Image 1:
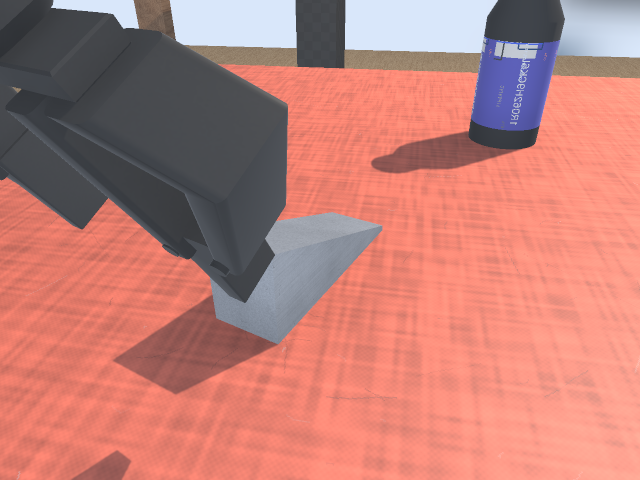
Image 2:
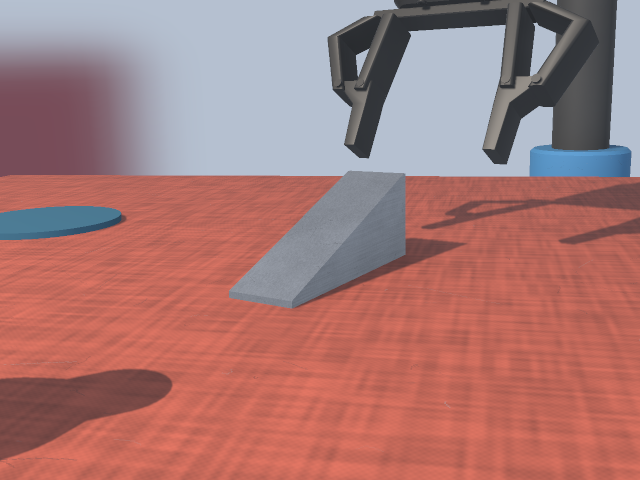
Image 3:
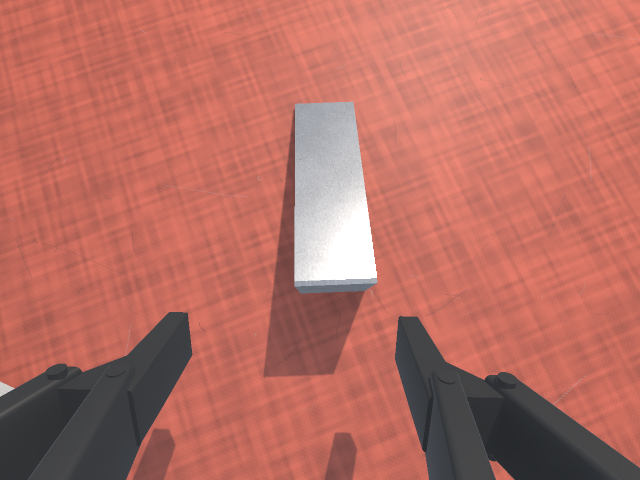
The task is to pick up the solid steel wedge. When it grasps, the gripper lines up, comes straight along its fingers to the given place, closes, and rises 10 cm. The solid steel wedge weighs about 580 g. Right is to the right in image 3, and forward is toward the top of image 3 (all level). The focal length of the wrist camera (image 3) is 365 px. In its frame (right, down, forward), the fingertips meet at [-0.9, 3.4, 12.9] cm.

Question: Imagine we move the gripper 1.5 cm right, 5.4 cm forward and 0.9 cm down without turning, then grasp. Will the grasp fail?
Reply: Yes.
